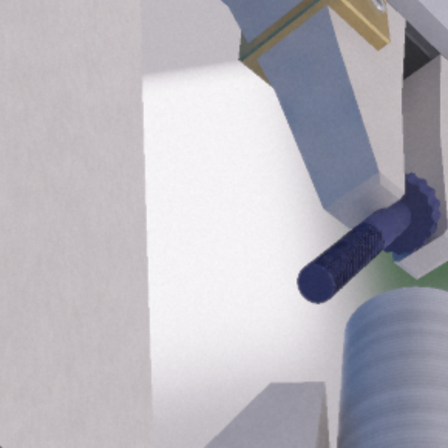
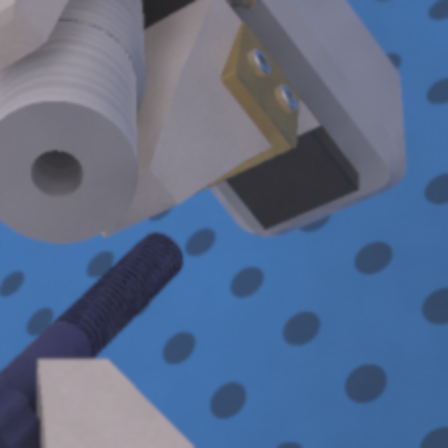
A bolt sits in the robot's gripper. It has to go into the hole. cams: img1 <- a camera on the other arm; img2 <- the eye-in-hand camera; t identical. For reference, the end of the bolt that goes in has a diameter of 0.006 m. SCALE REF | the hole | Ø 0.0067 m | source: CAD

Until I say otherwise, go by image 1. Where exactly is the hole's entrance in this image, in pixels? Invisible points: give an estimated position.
(416, 339)
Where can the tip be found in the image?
(314, 284)
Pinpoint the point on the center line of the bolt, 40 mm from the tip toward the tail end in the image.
(401, 210)
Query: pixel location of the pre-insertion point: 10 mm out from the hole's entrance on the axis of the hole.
(415, 288)
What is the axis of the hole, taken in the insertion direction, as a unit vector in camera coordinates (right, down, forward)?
[-0.01, 0.52, -0.85]
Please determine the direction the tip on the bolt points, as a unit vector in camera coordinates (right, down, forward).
[-0.32, 0.12, -0.94]
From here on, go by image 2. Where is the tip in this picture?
(163, 253)
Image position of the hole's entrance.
(57, 173)
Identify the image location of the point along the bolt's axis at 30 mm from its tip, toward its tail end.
(24, 388)
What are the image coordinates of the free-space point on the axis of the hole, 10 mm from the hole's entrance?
(52, 215)
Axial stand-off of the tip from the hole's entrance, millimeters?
5.0 mm
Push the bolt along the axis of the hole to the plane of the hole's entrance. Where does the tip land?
(161, 230)
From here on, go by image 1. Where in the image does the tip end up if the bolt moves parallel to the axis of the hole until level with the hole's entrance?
(311, 311)
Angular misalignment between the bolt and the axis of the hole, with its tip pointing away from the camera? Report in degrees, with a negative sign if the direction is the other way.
-23.4
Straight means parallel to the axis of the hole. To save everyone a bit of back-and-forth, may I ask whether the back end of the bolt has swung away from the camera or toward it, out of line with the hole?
Away
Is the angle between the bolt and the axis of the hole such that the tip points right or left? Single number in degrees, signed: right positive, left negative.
-19.3
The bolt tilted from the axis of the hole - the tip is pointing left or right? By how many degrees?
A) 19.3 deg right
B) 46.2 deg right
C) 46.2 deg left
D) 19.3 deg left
D
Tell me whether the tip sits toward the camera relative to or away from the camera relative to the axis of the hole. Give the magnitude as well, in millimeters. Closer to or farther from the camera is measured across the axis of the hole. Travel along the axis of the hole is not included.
Toward, 4.9 mm
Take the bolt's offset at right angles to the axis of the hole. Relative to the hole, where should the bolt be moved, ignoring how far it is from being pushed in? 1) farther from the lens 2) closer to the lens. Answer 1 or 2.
1
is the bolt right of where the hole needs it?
no
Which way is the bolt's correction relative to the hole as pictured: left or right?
Right
